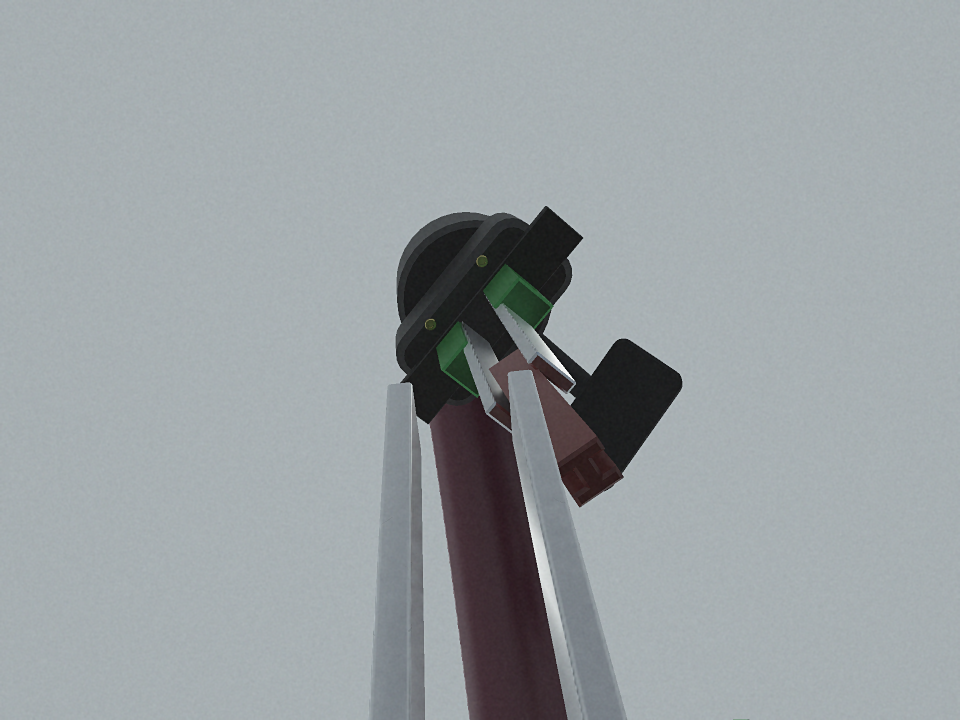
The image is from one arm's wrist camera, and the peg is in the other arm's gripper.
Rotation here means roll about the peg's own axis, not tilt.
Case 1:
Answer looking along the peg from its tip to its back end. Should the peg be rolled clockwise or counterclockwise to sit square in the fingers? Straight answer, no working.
Counterclockwise
